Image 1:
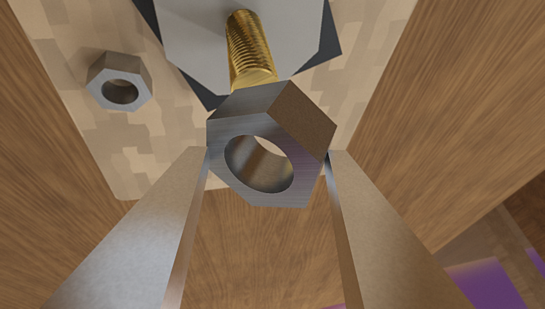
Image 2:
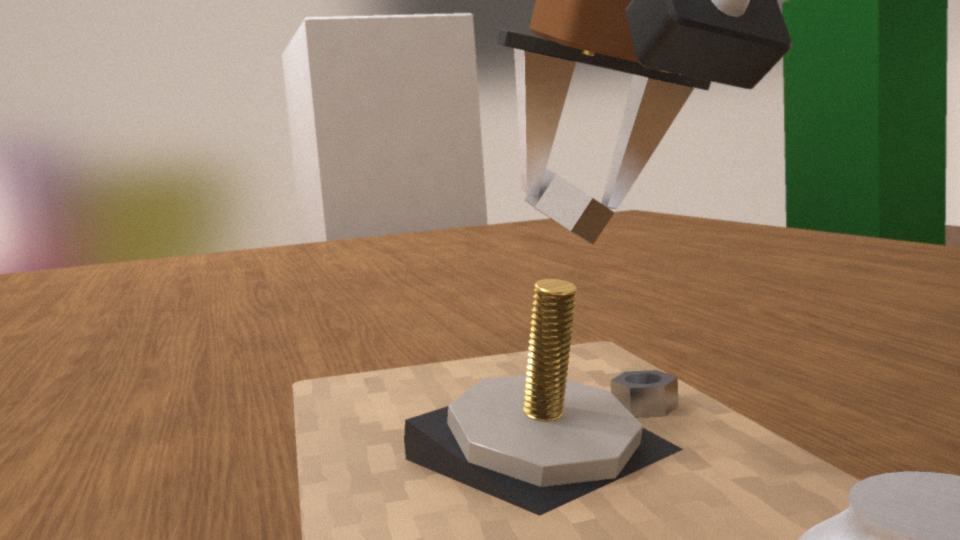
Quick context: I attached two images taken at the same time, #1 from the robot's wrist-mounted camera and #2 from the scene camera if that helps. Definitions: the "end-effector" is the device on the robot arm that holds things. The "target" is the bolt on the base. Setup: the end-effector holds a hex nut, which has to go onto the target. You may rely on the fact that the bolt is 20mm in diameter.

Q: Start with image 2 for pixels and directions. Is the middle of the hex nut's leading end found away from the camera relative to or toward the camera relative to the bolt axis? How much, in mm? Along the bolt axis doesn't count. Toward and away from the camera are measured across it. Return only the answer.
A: Toward, 6 mm
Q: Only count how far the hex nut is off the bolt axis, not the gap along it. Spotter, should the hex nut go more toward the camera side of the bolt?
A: No
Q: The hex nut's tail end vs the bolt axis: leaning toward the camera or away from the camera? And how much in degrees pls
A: Away, 13°
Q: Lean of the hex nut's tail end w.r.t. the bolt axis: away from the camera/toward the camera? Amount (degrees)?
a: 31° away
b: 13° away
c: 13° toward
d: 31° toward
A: b
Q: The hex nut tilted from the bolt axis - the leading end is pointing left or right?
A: Left
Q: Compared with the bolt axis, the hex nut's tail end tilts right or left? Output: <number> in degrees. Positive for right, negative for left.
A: +27
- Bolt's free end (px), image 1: (256,91)
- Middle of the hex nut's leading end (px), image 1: (280,130)
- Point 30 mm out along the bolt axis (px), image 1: (265,140)
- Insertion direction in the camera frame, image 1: [-0.14, -0.67, 0.73]
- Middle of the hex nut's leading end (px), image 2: (558,222)
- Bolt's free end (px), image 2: (556,285)
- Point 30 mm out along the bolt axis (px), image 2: (562,222)
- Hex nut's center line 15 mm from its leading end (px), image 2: (576,193)
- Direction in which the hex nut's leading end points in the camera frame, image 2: [-0.54, 0.83, 0.12]
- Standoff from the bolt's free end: 32 mm
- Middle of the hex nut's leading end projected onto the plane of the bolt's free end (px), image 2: (551,289)
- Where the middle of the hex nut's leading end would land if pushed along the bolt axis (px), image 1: (267,79)
